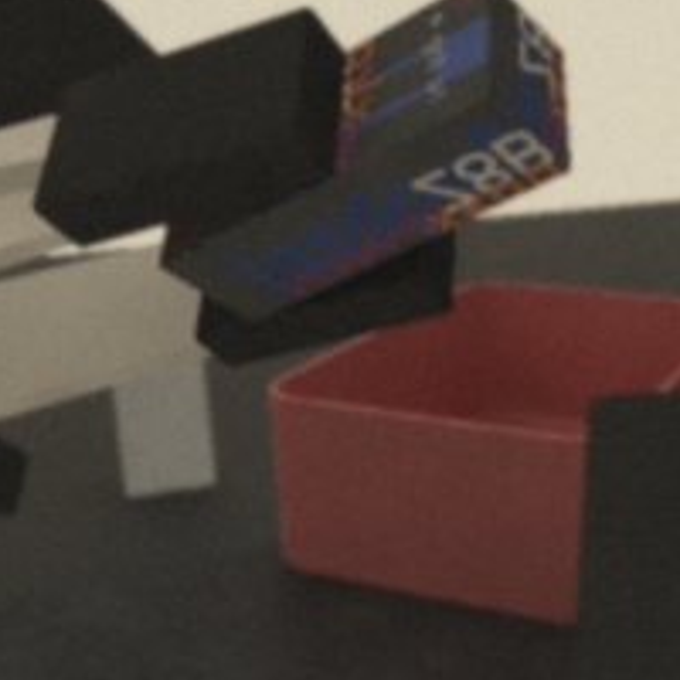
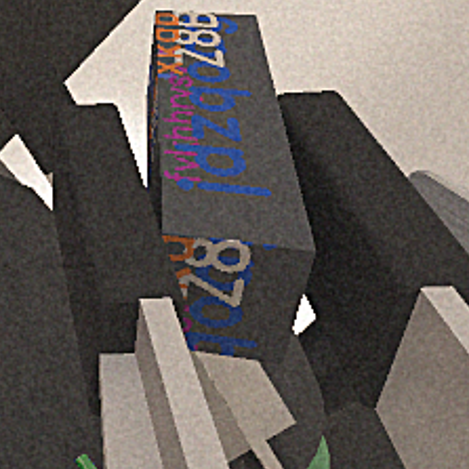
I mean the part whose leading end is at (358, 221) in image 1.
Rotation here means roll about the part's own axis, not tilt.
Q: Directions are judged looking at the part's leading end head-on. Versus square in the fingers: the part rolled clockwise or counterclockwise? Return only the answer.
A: counterclockwise

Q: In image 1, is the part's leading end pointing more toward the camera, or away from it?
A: toward
